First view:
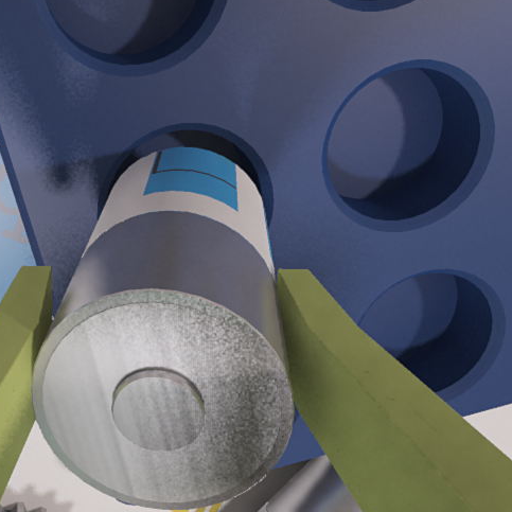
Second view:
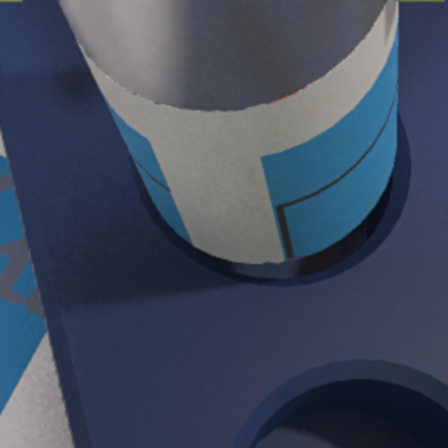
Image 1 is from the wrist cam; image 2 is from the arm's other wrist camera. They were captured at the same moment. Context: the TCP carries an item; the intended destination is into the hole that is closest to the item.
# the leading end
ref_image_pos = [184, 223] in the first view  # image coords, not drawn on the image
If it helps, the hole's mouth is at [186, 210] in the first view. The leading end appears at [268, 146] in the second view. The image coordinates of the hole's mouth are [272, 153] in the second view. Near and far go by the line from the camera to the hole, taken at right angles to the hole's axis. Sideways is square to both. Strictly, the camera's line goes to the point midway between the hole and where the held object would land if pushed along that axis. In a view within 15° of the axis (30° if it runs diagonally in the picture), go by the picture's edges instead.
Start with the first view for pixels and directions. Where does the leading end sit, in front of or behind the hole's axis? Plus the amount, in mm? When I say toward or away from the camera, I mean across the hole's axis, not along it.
Behind, 0.6 mm

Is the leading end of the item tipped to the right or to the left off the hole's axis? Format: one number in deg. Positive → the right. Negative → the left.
13

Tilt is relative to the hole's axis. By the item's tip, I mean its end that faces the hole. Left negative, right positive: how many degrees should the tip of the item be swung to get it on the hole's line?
-13°

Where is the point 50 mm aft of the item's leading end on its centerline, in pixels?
[165, 358]

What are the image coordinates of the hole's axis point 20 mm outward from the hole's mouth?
[208, 248]

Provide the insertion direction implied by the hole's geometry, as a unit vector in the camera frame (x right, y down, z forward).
[-0.09, -0.33, 0.94]

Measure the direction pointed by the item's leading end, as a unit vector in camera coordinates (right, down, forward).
[0.16, -0.34, 0.93]

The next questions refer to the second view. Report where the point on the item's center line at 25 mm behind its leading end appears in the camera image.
[241, 24]

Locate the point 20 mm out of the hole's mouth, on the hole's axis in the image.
[297, 62]

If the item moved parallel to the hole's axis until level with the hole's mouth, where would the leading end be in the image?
[263, 162]

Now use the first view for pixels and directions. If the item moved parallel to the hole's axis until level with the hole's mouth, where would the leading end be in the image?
[180, 216]
